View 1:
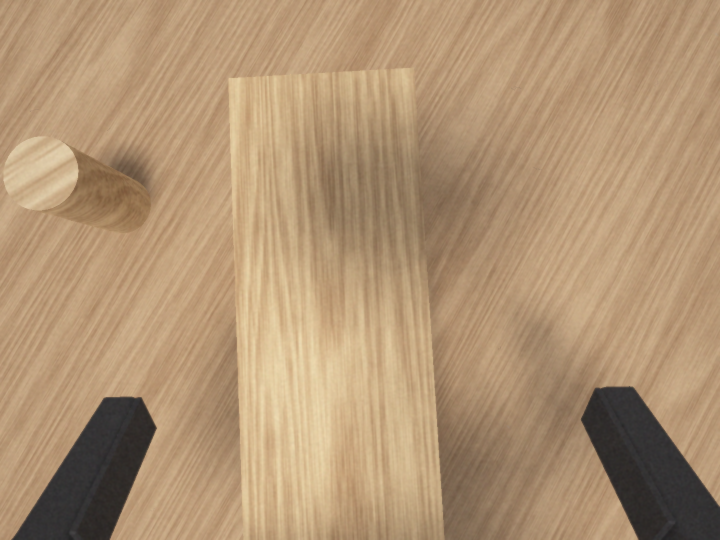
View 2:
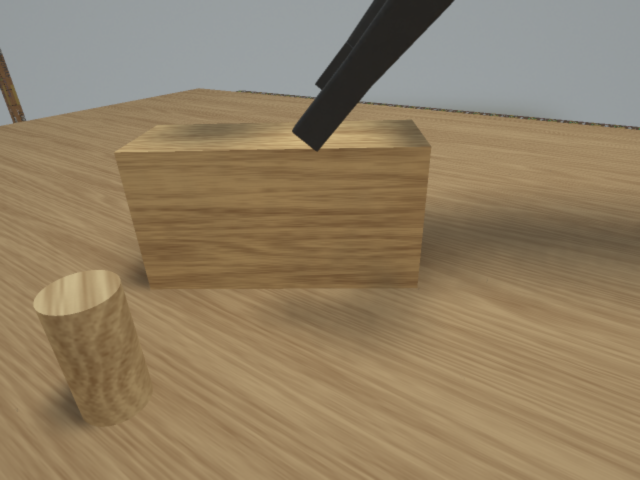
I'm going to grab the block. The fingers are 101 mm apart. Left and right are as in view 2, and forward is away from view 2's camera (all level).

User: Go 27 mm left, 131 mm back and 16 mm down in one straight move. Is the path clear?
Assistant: No
